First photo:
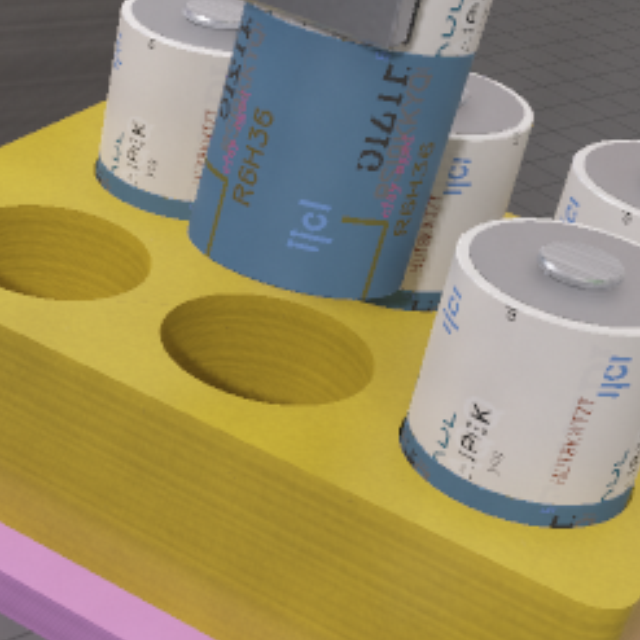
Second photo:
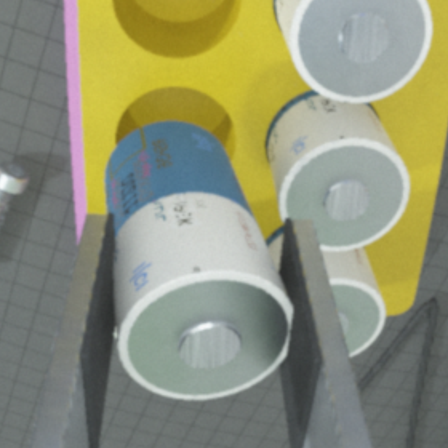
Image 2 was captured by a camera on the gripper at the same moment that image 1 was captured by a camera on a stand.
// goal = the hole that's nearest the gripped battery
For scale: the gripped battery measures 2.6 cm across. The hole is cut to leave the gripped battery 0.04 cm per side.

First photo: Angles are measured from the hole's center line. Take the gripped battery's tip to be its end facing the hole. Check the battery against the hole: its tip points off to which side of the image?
Left
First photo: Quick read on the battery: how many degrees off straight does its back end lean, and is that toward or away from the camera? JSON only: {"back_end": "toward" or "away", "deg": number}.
{"back_end": "away", "deg": 8}
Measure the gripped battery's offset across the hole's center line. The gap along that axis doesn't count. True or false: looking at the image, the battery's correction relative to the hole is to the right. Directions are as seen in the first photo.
False
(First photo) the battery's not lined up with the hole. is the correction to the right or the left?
to the left
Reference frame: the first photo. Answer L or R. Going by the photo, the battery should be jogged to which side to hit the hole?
L
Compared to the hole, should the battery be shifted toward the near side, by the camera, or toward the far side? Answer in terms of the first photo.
Toward the far side, 2 mm.
